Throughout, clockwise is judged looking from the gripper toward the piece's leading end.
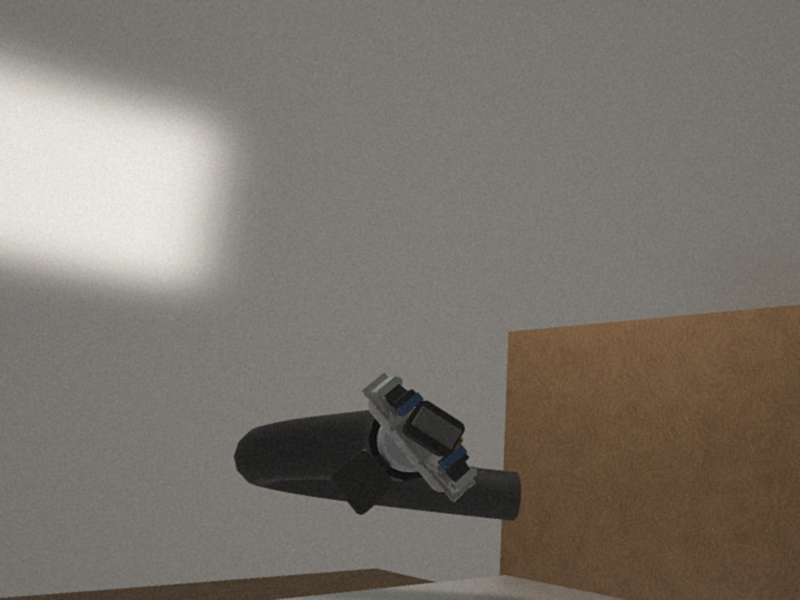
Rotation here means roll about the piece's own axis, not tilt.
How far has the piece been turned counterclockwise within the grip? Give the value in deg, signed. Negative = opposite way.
-18

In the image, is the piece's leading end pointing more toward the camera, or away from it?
toward

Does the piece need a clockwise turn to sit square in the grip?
no
